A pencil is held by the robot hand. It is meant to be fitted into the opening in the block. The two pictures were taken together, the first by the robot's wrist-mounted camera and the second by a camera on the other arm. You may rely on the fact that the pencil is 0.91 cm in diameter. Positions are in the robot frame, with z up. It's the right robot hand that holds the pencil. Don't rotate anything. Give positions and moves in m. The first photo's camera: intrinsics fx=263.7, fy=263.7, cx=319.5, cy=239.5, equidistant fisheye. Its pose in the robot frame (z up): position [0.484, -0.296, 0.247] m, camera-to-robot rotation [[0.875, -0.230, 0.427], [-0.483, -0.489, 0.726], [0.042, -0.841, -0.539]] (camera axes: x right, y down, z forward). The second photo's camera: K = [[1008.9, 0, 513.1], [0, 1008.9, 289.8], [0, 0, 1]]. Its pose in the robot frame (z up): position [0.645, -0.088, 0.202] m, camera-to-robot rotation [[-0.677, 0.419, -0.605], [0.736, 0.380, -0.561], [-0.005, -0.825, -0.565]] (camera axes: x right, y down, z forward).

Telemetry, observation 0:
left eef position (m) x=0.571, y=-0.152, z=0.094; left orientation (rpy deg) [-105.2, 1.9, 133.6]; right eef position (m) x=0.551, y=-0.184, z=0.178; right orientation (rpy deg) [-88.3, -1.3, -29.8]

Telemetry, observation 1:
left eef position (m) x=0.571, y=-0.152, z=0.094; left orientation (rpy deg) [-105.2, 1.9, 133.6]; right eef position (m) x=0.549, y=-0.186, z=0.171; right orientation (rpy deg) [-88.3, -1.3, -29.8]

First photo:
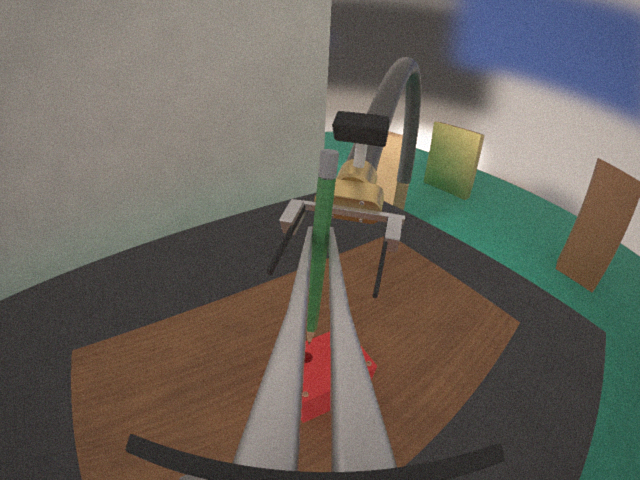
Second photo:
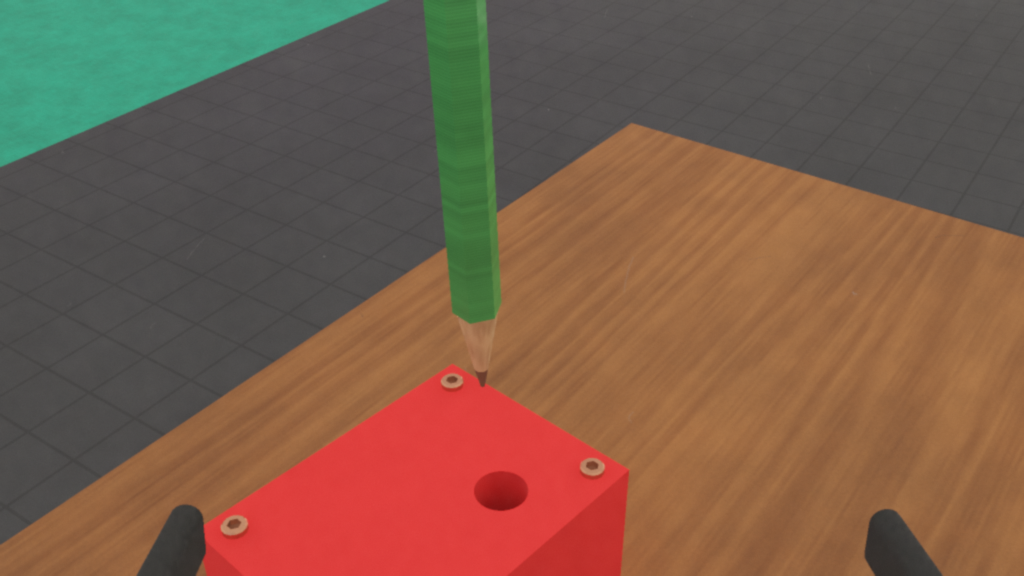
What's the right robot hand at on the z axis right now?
0.171
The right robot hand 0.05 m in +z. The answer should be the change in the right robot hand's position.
x=0.000, y=0.000, z=0.050
